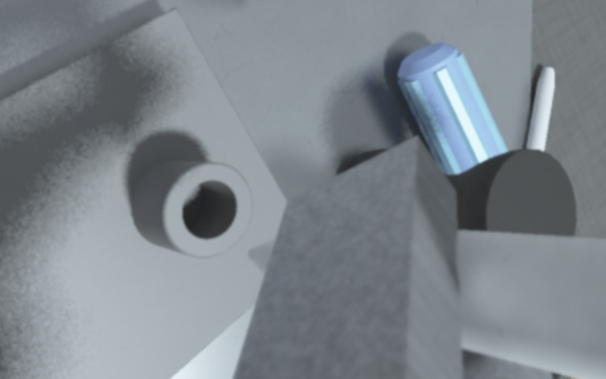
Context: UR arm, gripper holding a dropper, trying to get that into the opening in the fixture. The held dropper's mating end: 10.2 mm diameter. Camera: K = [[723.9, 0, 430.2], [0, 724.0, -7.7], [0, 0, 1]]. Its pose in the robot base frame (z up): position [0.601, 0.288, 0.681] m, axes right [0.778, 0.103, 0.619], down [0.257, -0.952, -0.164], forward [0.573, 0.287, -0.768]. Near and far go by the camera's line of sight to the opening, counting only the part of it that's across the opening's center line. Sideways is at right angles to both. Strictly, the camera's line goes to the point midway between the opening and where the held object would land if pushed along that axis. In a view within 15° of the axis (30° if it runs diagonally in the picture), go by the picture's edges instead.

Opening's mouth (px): (210, 209)
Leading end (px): (253, 253)
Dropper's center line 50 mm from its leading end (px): (417, 279)
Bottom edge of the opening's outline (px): (201, 239)
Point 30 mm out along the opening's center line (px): (272, 220)
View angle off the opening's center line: 22 degrees
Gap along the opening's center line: 34.2 mm
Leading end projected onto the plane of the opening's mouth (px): (184, 235)

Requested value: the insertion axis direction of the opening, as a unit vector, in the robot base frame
[0.00, 0.00, -1.00]

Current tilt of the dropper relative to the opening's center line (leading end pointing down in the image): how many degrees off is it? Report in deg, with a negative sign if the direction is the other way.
2

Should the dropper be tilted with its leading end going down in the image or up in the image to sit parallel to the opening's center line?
Up

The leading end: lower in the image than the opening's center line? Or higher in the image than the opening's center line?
Lower

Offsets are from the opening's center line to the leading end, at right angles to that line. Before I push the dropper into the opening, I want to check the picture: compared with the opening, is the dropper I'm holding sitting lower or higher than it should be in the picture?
lower

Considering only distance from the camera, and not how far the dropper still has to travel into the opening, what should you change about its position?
Move it farther from the camera

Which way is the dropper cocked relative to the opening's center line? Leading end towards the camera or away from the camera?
Away

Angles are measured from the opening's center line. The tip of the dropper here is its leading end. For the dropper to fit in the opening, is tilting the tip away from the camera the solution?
No

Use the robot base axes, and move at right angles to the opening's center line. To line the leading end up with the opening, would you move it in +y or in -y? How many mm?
+y, 5.8 mm

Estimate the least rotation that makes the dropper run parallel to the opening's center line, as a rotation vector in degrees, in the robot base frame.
[3, 2, 0]
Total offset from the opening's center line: 7.4 mm
